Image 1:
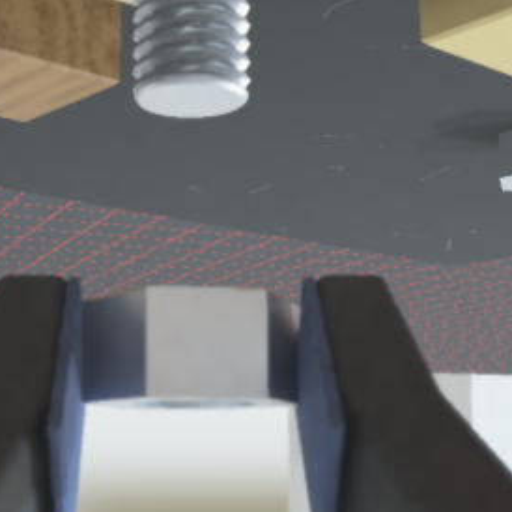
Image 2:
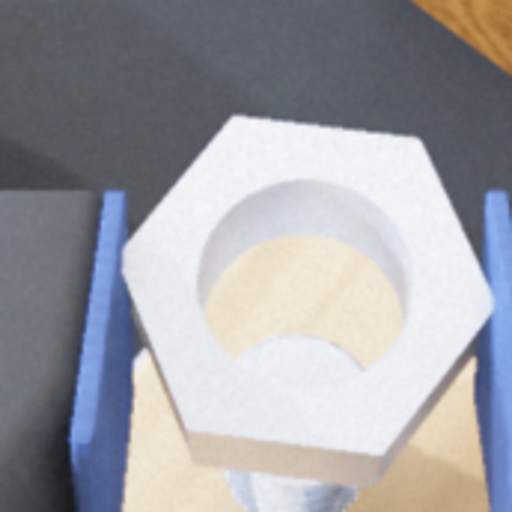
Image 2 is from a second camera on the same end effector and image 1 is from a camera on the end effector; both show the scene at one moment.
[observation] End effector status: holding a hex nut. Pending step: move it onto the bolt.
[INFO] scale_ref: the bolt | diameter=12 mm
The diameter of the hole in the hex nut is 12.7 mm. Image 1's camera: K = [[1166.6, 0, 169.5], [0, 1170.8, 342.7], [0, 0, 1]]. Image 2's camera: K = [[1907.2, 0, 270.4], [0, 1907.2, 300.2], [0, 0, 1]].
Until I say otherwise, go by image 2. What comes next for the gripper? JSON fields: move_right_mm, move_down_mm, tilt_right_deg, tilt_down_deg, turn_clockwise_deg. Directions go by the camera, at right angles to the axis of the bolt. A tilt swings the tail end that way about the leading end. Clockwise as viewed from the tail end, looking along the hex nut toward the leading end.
{"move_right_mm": 0.0, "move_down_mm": 0.0, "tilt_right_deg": 0, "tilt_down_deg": 0, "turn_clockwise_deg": 0}
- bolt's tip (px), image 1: (191, 101)
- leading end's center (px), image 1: (191, 302)
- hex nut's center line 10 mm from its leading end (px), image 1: (191, 402)
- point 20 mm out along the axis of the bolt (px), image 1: (191, 296)
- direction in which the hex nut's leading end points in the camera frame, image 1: [0.00, -0.99, 0.12]
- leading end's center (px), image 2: (303, 329)
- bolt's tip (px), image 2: (298, 408)
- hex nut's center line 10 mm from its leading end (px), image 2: (305, 282)
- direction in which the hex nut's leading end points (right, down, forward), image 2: [0.00, 0.29, 0.96]
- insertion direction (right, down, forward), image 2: [0.00, 0.30, 0.96]
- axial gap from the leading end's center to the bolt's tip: 20.6 mm
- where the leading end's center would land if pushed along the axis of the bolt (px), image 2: (298, 408)
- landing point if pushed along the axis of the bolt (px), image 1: (191, 101)
